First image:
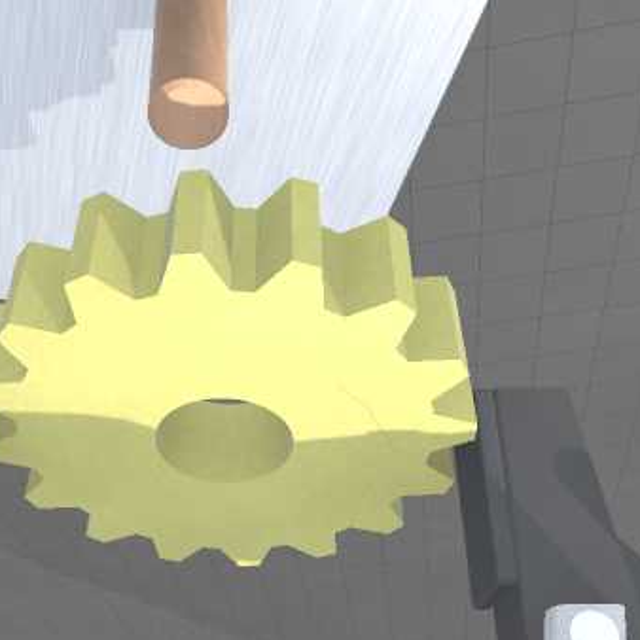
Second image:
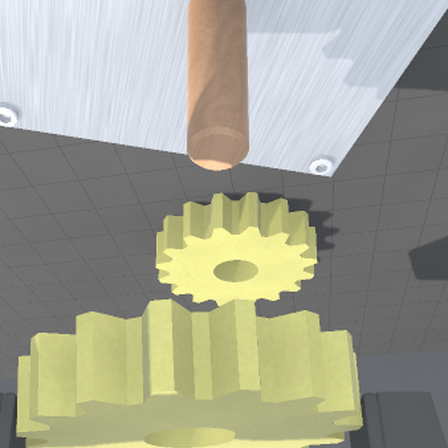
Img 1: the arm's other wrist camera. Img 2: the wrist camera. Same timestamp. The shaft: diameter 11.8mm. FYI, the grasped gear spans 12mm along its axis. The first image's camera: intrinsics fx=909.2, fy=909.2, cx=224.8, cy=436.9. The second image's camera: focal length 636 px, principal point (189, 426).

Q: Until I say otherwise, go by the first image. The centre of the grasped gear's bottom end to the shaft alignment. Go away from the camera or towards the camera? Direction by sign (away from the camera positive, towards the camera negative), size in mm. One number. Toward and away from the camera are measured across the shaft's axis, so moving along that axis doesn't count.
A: -3

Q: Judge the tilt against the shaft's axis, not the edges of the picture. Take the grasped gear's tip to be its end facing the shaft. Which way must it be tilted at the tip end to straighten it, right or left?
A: left

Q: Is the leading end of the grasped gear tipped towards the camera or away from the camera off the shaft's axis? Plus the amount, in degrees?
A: 1° away

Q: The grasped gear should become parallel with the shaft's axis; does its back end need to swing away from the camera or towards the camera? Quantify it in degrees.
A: 1° away

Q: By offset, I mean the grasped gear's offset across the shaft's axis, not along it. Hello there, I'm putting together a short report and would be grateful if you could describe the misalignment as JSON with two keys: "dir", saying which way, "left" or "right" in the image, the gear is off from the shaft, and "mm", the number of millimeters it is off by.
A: {"dir": "right", "mm": 6}

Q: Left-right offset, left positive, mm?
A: -6 mm

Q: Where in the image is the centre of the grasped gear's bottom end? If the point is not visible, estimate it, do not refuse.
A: (228, 362)

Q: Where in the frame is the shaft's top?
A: (188, 118)

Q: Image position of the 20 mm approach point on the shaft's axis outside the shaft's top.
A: (185, 210)

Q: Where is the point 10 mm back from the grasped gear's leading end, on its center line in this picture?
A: (224, 429)

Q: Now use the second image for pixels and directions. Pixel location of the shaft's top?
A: (218, 152)

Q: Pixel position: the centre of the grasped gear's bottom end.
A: (187, 368)

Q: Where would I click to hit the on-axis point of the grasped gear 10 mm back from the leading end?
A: (189, 426)

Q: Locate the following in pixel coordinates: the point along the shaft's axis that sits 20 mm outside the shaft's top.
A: (218, 247)

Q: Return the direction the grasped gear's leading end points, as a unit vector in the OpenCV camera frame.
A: [-0.04, -0.97, 0.23]

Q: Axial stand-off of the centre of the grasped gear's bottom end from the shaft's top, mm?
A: 44 mm

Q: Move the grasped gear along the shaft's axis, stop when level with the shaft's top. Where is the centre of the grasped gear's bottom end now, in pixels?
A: (189, 142)

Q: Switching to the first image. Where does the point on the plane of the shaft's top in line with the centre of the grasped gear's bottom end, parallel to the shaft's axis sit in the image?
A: (225, 135)

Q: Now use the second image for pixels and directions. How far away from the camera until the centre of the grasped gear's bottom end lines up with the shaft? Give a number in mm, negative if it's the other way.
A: +3

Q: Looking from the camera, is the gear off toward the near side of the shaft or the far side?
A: Near side
